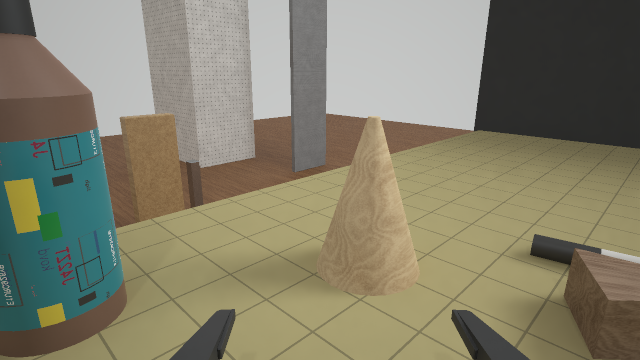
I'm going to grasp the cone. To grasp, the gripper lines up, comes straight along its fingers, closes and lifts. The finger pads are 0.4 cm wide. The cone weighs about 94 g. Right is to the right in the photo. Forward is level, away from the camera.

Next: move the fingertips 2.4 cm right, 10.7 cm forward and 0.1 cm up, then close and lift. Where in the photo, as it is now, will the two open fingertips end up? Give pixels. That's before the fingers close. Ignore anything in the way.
[307, 209] and [432, 209]

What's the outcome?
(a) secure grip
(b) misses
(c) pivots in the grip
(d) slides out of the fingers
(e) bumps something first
a

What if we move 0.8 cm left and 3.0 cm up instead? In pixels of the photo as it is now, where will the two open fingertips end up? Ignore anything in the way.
[209, 242] and [439, 243]

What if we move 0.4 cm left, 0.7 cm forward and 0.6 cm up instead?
[228, 289] and [437, 290]

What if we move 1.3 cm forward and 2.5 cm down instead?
[245, 343] and [435, 343]
